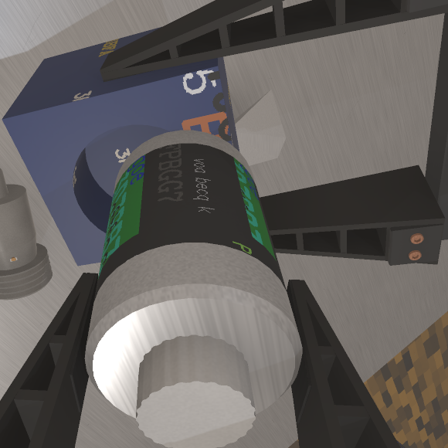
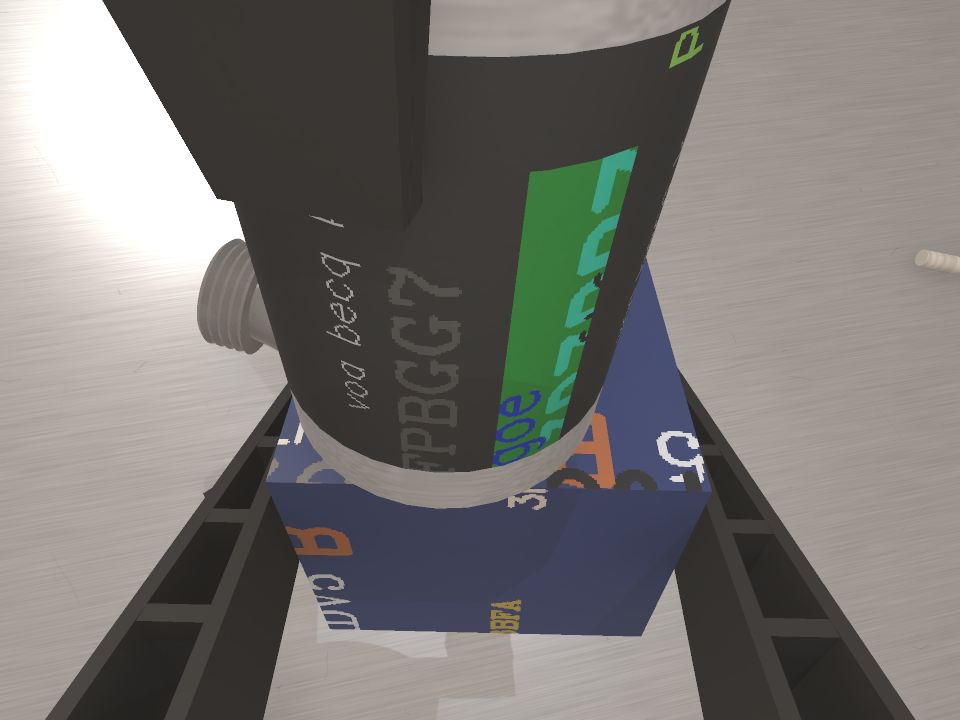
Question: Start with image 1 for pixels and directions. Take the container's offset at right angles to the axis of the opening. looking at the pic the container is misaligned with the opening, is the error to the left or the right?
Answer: to the right
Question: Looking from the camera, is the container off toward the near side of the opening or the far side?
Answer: Near side
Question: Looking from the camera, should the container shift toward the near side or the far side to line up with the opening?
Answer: Far side
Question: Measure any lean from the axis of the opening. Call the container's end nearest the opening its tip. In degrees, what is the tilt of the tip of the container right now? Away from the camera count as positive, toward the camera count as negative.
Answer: +4°
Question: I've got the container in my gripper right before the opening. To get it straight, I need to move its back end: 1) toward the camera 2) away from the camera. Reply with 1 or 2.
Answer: 2
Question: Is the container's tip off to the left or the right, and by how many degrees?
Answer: The left, 3°
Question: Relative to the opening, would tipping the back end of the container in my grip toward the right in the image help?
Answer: No
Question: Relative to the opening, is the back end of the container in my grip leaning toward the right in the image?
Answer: Yes
